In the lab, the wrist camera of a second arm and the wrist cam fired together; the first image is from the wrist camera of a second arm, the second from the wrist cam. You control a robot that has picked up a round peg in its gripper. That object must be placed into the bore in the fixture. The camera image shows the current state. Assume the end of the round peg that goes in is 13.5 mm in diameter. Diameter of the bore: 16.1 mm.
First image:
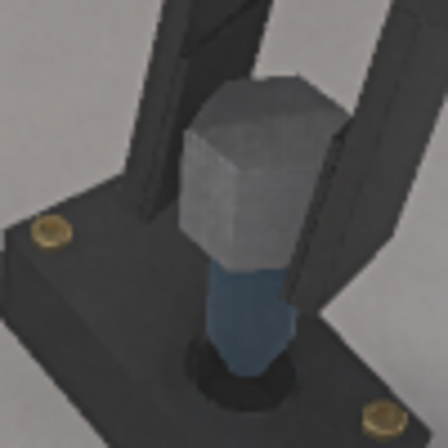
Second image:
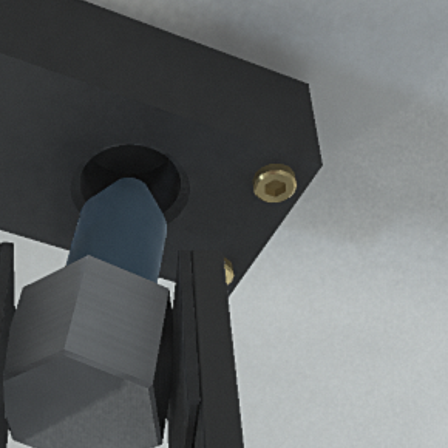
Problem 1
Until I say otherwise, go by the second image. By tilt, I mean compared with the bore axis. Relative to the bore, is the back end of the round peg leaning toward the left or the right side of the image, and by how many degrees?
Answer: Toward the left side, 8 degrees
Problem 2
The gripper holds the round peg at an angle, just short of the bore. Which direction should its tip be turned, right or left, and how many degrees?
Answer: Left, 8 degrees
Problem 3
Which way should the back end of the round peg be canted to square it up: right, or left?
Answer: It should be canted right.
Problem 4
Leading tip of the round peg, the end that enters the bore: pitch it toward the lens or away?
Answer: Toward the lens
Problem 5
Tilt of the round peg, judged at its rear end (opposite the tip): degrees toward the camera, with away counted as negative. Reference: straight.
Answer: 3°
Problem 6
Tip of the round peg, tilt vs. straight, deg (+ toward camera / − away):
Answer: -3°
